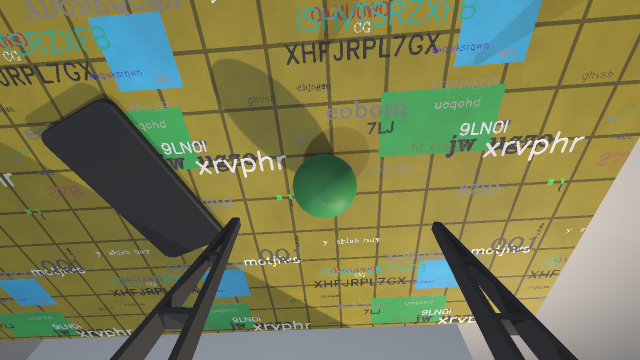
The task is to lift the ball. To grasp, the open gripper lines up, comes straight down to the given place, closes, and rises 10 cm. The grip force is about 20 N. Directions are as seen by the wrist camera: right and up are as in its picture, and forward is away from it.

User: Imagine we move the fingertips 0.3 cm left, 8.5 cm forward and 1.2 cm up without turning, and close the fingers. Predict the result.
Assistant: It's held firmly, and lifts cleanly.
